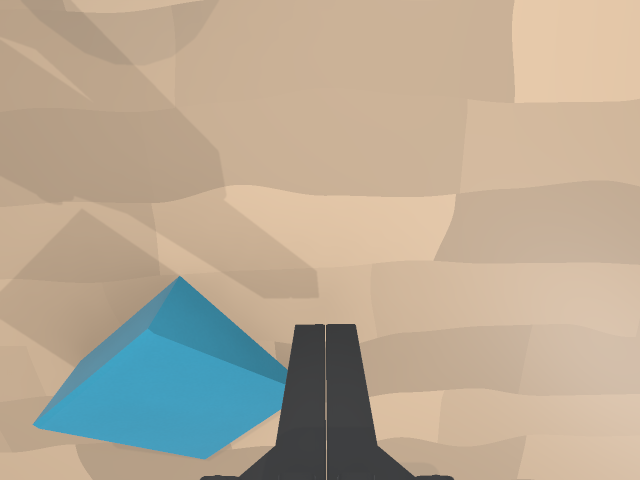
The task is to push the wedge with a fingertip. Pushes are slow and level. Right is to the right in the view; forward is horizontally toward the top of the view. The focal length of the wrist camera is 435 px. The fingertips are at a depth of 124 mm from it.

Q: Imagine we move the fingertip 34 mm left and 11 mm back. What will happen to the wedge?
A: It slides along with almost no turn.
